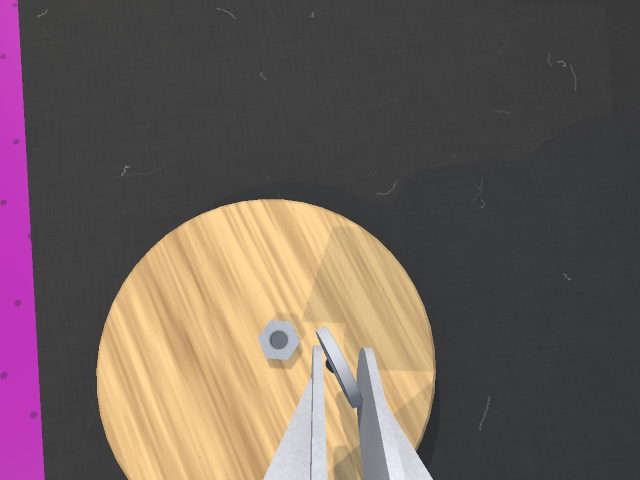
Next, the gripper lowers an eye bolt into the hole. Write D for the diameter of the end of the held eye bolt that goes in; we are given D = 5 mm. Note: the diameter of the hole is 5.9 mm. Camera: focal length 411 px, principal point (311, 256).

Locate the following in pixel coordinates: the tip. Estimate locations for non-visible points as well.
(333, 363)
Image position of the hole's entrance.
(279, 339)
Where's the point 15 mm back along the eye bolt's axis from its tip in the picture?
(337, 365)
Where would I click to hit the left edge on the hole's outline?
(270, 339)
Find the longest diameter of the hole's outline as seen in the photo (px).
18
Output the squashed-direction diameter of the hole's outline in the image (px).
18
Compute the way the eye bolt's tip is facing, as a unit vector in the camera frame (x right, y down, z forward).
[-0.03, 0.21, 0.98]
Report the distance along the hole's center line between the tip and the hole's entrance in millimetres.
Can't tell exactly from nearly end-on: roughly 0 to 15 mm. A side view would help.
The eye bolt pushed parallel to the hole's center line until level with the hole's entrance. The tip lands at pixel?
(331, 362)
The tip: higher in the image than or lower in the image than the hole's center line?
lower
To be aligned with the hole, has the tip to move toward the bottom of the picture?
no
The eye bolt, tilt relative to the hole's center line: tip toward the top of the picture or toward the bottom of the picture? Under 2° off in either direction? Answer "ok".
ok
